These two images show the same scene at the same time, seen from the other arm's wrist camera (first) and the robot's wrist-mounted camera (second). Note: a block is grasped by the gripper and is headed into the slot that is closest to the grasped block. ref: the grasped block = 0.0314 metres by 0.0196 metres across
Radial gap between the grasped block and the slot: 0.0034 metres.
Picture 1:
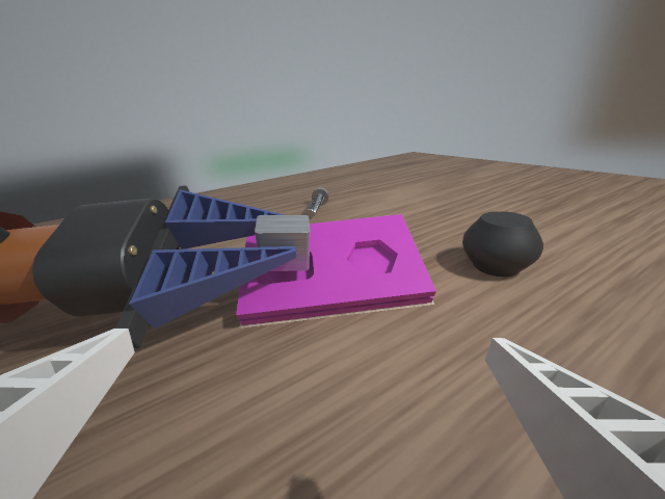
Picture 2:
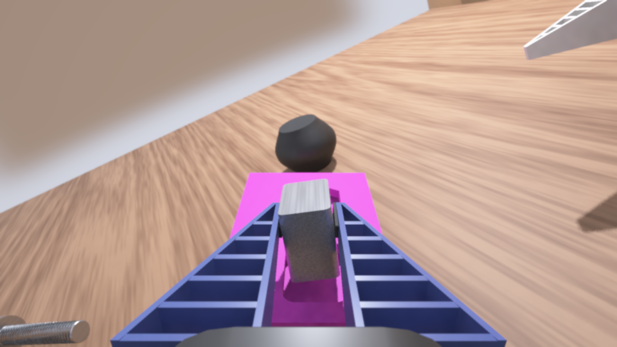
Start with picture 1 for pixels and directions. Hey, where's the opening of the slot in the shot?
(285, 266)
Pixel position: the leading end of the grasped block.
(284, 261)
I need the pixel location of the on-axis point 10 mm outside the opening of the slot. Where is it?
(282, 256)
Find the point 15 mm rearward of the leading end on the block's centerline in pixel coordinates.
(283, 242)
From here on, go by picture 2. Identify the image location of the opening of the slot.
(314, 269)
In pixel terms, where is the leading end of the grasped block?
(315, 258)
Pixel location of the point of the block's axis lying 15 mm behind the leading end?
(309, 227)
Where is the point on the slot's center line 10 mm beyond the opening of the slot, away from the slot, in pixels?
(314, 250)
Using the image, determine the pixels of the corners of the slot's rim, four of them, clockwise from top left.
(286, 242), (341, 242), (349, 302), (281, 302)
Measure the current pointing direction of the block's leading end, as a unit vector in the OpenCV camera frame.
[0.15, 0.93, 0.33]
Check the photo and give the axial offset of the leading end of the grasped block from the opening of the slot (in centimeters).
0.54
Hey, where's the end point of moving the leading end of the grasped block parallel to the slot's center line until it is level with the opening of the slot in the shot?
(315, 268)
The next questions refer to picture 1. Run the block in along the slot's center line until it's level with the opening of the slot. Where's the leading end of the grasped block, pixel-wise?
(285, 266)
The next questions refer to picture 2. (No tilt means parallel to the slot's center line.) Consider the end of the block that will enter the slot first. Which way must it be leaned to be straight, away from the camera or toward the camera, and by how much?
Away from the camera, 7°
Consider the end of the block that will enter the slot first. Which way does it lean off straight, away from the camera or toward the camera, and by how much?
Toward the camera, 7°
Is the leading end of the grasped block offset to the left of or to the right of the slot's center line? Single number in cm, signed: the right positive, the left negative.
0.01
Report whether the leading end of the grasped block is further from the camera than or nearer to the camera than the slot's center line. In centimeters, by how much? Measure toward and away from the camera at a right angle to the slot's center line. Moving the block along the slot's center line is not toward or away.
0.06 cm further
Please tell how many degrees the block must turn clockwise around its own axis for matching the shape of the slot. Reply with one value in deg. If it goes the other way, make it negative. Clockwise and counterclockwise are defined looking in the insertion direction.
0
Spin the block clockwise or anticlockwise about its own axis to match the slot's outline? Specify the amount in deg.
0°
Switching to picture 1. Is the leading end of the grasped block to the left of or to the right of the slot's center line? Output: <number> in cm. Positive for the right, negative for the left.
0.05
